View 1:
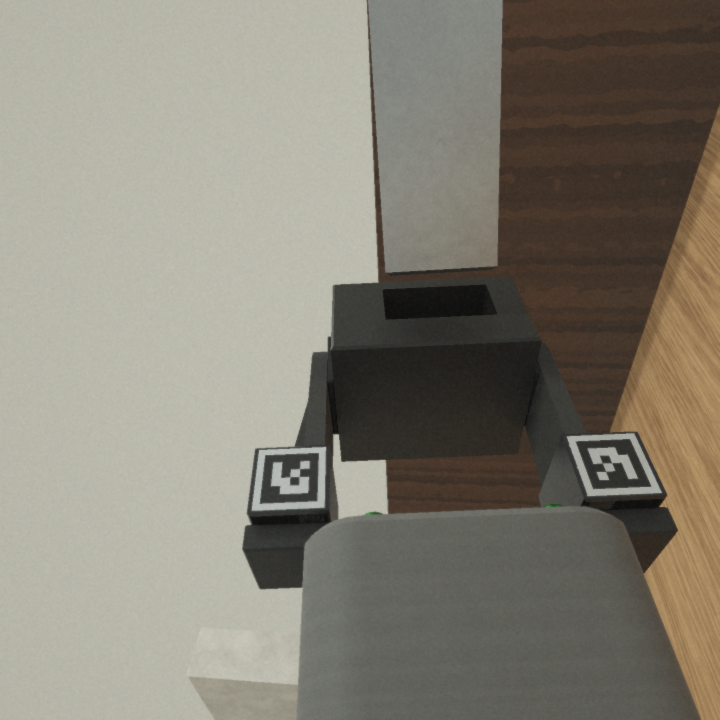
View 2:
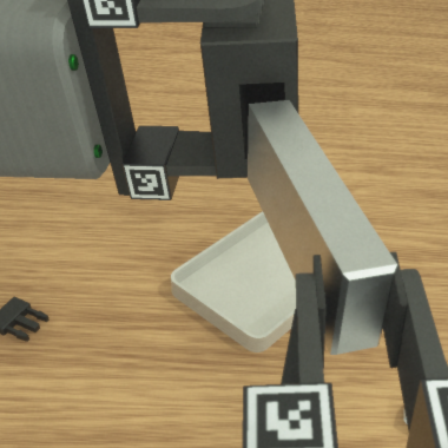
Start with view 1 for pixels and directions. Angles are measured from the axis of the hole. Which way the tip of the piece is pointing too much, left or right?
It points too much to the right.

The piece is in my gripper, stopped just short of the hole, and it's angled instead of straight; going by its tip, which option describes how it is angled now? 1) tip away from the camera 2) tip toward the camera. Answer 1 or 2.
2

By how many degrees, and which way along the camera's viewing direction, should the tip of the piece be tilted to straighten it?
15° away from the camera

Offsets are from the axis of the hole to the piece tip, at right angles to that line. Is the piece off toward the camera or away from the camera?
away from the camera
